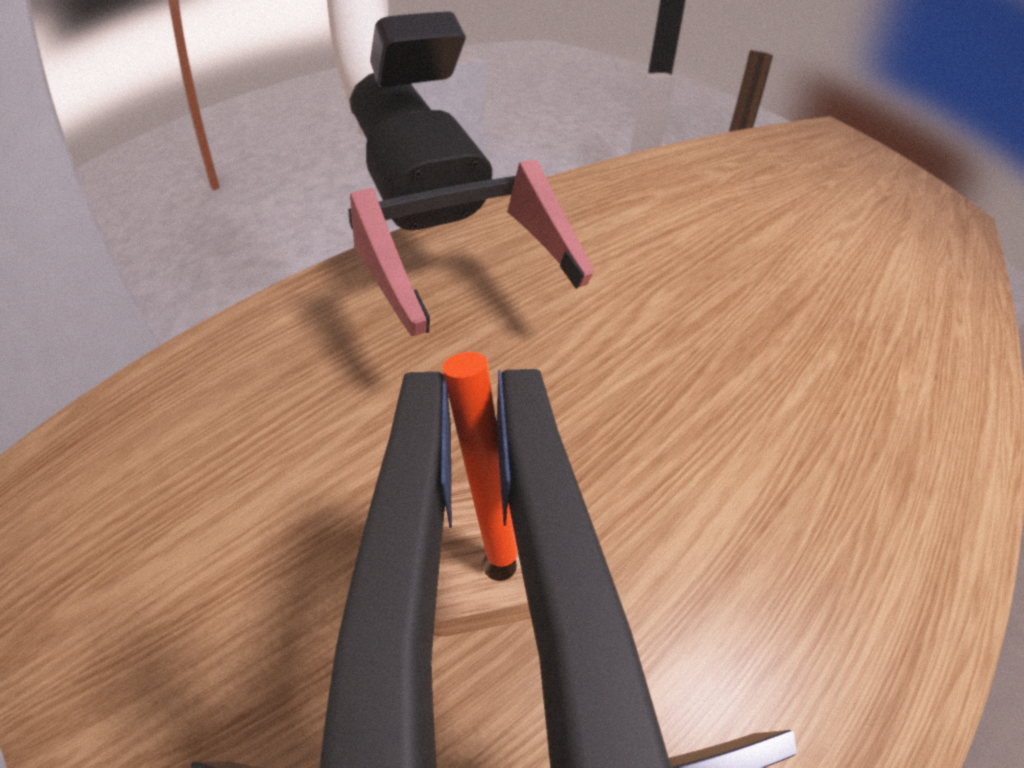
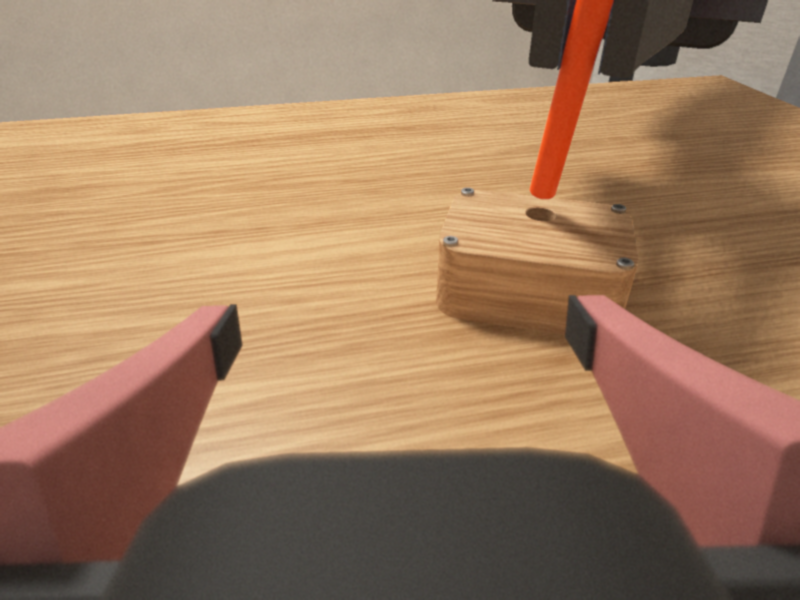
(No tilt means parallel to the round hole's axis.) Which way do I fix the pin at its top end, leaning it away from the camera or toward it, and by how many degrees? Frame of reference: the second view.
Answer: Away from the camera, 15°

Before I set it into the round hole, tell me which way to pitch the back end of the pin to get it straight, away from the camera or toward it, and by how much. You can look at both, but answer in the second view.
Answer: Away from the camera by 15°

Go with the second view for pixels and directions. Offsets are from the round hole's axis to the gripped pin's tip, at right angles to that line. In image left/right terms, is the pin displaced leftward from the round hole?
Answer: Yes

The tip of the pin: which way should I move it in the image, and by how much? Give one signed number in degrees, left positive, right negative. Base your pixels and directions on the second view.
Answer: -5°
